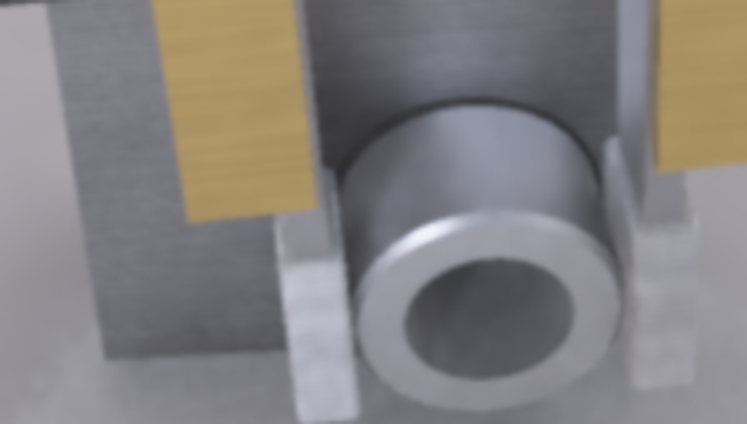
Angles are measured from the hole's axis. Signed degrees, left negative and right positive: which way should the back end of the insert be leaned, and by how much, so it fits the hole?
-2°

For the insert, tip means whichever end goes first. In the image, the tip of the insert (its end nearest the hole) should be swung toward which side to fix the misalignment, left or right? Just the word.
right

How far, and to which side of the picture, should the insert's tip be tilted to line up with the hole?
2° to the right
